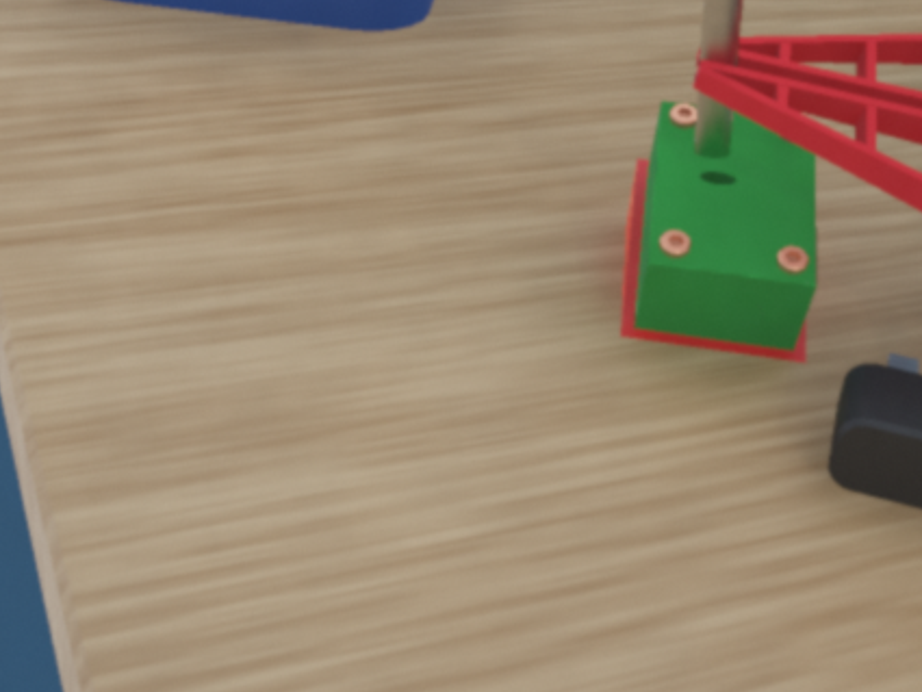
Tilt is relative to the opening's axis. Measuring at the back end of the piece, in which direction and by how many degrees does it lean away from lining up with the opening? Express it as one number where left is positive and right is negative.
+7°
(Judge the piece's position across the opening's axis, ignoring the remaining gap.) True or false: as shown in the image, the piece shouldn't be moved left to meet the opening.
True
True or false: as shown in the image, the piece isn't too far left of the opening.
False
